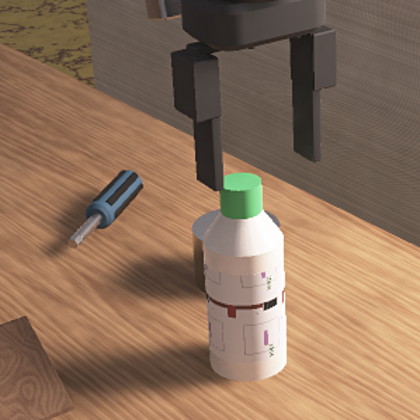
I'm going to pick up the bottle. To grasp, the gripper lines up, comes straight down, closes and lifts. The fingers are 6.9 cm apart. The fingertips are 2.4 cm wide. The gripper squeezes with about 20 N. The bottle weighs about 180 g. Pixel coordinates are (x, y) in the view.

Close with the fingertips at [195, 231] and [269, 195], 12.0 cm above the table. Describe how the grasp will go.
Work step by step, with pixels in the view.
Way in: clear.
The fingers overlap it by 1.9 cm from their tips.
Width at the pads: 2.9 cm
Once gripped, the pads press on it head-on.
Weight: about 180 g
Center of mass: [245, 288], 0.4 cm horizontally from the middle of where it's gripped
The pads can hold that.
Answer: It's held firmly, and lifts cleanly.
